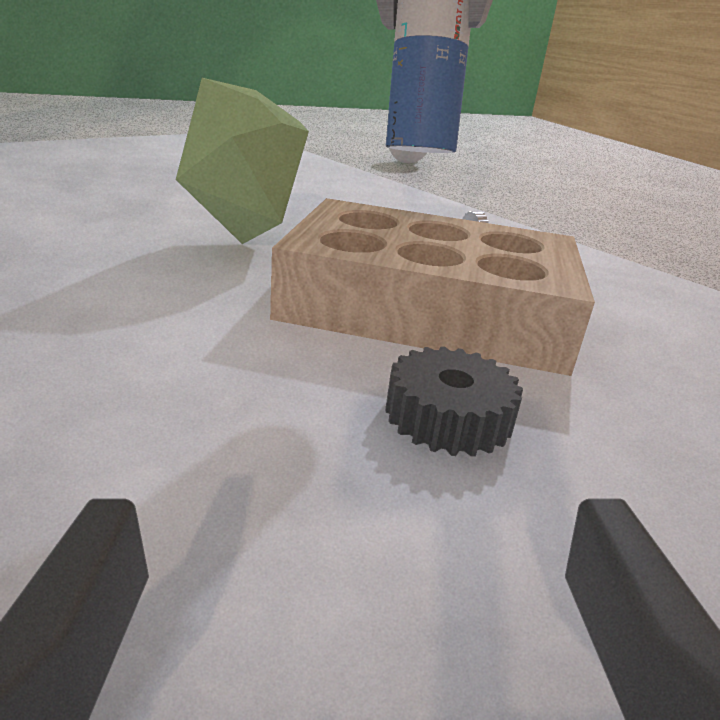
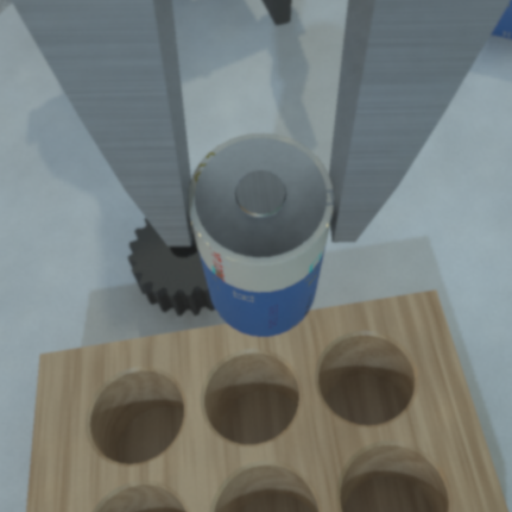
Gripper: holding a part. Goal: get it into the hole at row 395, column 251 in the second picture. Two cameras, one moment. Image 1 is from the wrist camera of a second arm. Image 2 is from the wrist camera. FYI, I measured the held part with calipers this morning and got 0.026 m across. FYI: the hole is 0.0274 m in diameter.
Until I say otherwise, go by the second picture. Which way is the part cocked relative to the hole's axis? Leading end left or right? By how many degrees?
left, 2°
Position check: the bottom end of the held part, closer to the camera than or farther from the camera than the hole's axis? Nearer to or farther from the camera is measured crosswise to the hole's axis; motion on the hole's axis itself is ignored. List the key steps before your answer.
The second picture: leading end at (263, 285), hole at (251, 395)
The first picture: leading end at (420, 149), hole at (430, 253)
Let g be the gap along the axis, d the offset away from the second picture's camera, and s the offset to the right in the second picture
s ≈ 10.0 mm
In the second picture it looks 24.0 mm out along the axis: 0.4 g + 0.91 d - 0.06 s = 24.0
In the first picture it looks 36.4 mm out along the axis: 0.95 g - 0.32 d - 0.01 s = 36.4
Solving: g = 41.4 mm, d = 8.8 mm
Answer: farther
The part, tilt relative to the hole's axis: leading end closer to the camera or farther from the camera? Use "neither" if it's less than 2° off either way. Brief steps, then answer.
If it were straight, the part would be seen about 32° from end-on
It's seen about 18° from end-on
Its tail end leans 32 - 18 = 14° closer to the camera, so its leading end points farther from the camera
Answer: farther
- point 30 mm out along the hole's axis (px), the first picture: (442, 179)
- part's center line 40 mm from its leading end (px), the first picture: (432, 29)
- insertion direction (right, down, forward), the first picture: [-0.09, 0.87, 0.49]
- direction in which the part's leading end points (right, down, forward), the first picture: [-0.08, 0.96, 0.26]
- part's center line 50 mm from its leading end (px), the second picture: (260, 195)
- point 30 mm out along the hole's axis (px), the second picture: (236, 348)
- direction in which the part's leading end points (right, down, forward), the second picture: [0.00, 0.40, 0.92]
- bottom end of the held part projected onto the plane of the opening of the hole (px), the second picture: (278, 359)
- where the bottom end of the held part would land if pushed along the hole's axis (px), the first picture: (405, 257)
